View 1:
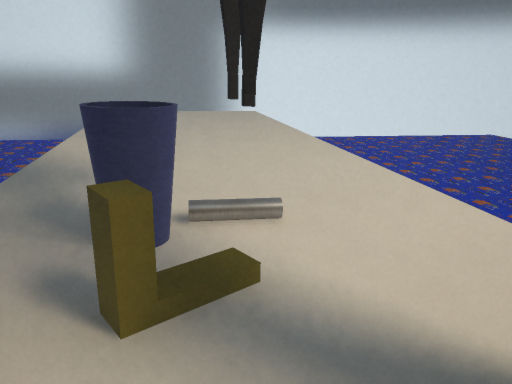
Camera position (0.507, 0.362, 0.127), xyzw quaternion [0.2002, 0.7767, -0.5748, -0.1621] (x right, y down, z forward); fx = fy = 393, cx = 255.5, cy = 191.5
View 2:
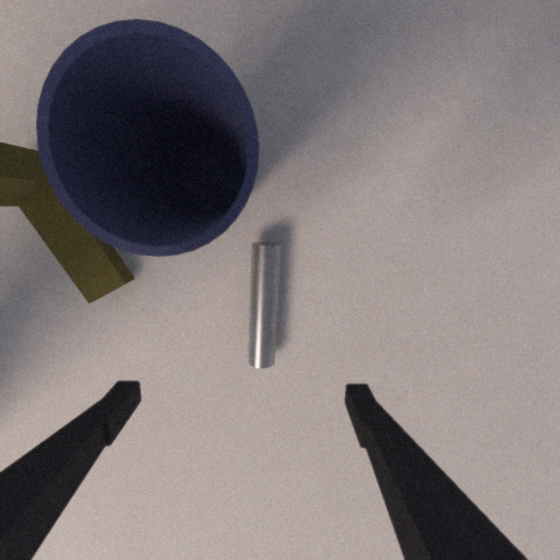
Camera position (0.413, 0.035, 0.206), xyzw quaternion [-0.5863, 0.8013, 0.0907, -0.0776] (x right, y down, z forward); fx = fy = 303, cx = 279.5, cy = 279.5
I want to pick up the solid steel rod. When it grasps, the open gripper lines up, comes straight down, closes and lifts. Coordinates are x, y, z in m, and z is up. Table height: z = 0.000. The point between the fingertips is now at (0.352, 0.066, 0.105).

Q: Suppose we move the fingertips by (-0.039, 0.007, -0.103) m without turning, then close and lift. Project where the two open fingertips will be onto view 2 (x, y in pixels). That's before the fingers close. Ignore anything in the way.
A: (213, 355) and (316, 357)

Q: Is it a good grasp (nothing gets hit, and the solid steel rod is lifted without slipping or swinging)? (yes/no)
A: yes

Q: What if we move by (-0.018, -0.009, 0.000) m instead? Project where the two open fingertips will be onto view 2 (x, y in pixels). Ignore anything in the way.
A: (181, 423) and (378, 425)

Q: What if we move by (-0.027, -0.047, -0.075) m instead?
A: (279, 335) and (399, 337)
